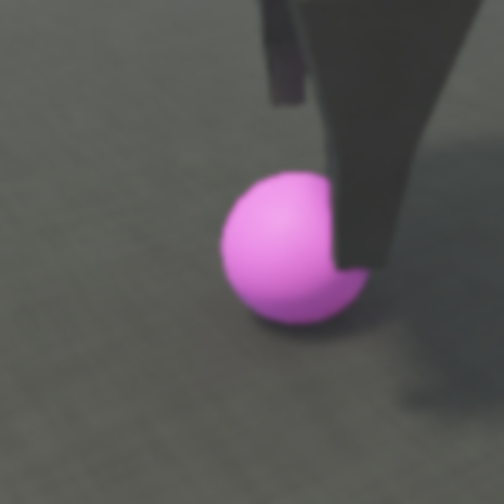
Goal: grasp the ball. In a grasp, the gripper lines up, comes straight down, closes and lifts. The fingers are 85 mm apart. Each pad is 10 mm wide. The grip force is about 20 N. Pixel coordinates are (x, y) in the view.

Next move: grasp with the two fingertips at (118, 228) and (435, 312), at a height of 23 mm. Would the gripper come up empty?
Yes.
